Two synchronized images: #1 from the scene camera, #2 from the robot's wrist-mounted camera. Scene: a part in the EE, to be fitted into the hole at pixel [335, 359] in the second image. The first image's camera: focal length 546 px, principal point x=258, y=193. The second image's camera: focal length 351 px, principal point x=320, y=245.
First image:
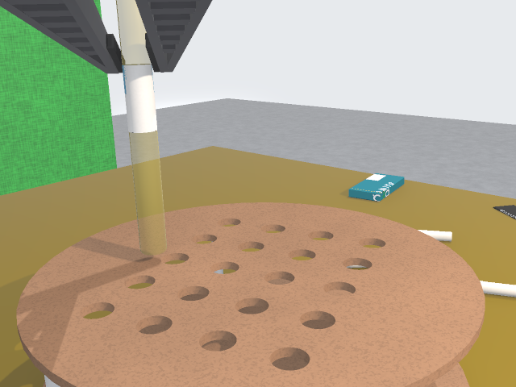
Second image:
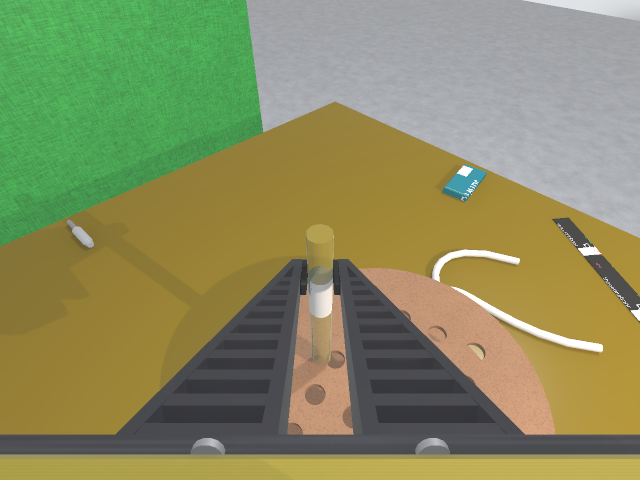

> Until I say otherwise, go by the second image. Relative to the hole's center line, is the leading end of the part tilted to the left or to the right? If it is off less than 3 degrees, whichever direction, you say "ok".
ok
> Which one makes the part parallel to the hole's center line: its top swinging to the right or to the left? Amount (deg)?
0 degrees
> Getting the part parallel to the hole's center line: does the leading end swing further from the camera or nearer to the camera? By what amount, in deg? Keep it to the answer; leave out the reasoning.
further, 1 degree
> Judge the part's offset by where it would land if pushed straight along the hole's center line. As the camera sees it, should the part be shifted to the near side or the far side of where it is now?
the far side
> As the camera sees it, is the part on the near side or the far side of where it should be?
the near side
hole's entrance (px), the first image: x=174, y=258
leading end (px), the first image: x=153, y=250
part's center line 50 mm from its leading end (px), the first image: x=141, y=118
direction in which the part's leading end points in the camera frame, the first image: [0.03, 0.96, 0.27]
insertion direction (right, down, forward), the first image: [0.02, 0.96, 0.29]
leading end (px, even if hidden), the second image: x=321, y=357
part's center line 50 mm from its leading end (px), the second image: x=320, y=302
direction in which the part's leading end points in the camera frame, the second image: [0.01, 0.70, 0.71]
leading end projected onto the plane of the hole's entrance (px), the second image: x=321, y=360
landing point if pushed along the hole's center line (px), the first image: x=154, y=260
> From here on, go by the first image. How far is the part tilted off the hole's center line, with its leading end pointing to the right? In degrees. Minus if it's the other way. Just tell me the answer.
0
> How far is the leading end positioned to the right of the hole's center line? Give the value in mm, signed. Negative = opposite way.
-7.6
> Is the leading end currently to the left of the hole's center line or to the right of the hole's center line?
left
